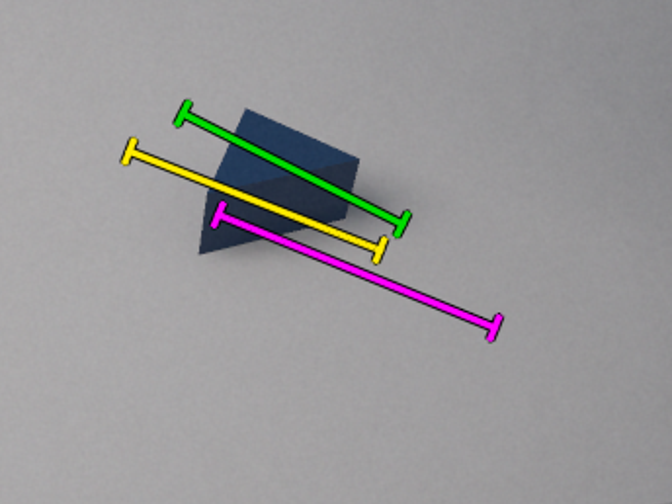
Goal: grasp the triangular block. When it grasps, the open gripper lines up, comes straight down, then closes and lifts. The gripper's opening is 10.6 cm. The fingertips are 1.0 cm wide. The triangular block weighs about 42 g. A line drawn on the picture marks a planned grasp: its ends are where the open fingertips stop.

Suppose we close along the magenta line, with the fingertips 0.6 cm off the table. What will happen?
A finger hits the triangular block on the way in.
